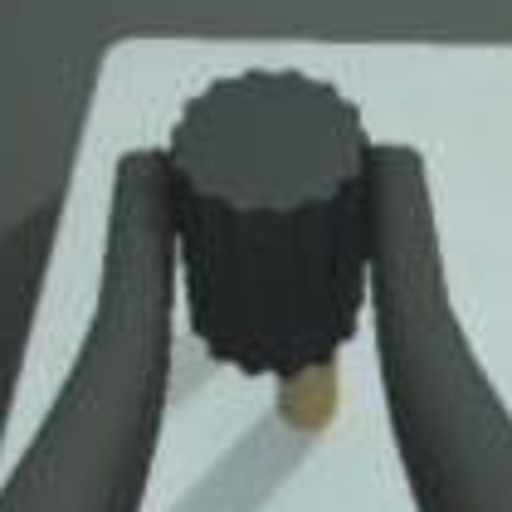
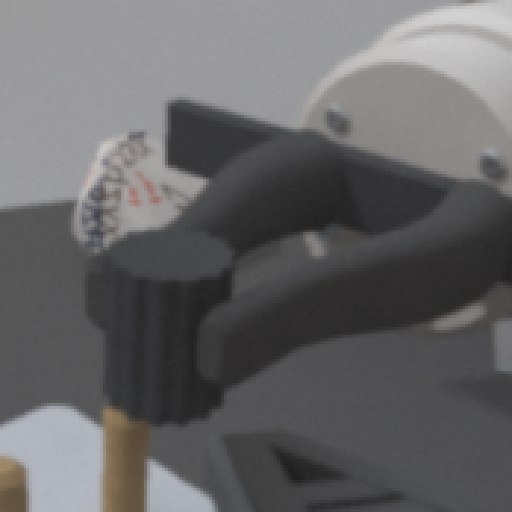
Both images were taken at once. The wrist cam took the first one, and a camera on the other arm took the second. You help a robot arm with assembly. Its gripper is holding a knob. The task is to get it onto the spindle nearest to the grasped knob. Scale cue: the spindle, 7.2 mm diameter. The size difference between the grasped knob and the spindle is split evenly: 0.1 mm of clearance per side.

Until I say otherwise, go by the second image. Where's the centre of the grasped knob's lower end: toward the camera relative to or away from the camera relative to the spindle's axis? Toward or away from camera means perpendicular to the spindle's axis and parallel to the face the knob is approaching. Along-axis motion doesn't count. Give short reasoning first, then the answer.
The second image: leading end at (164, 392), spindle at (126, 405)
The first image: leading end at (274, 298), spindle at (306, 274)
Let g be the gap along the axis, d the offset away from the second image's camera, and s the offset to the right in the second image
s ≈ 5.6 mm
In the second image it looks 2.1 mm out along the axis: 0.84 g + 0.54 d - 0.01 s = 2.1
In the first image it looks -2.4 mm out along the axis: 0.62 g - 0.56 d - 0.55 s = -2.4
Solving: g = 2.0 mm, d = 1.0 mm
Answer: Away
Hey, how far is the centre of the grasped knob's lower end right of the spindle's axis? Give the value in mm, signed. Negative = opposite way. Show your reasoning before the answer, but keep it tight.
Leading end at (164, 392), spindle at (126, 405)
Gap along the axis ≈ 1.9 mm
Pushed straight on, it lands at (163, 403)
Its miss has a component of 36.9 px right
Scale that way ≈ 6.64 px/mm
Offset = 36.9 / 6.64 = 5.6 mm
Answer: 5.6
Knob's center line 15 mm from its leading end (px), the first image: (271, 196)
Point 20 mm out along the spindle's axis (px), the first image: (306, 138)
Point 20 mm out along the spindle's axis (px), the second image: (129, 286)
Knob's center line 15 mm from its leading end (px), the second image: (168, 304)
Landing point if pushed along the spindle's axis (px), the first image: (274, 311)
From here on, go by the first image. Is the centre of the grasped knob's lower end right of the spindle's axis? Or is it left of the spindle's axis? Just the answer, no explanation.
Left
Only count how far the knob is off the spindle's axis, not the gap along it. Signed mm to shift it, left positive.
-3.4 mm
